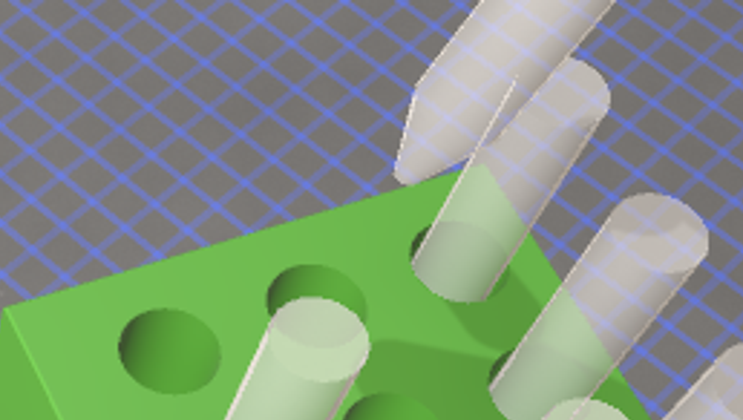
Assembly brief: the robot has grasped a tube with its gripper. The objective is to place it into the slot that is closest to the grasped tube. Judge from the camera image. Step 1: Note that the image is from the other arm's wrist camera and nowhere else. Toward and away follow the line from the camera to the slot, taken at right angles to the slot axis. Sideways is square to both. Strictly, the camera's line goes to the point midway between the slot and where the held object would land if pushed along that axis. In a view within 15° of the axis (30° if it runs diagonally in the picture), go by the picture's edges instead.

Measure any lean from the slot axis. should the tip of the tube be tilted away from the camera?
yes
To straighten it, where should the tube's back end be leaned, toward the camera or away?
It should be leaned toward the camera.
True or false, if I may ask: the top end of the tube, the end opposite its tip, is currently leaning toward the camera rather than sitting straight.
False
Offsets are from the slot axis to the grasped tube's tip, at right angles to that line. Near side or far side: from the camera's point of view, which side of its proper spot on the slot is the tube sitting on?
Near side
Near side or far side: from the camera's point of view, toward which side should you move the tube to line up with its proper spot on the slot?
Far side
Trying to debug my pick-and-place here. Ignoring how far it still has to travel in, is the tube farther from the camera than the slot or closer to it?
Closer
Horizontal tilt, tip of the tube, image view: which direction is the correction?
Right
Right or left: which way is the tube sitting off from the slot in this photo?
right
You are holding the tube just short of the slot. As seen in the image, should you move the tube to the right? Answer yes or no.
No
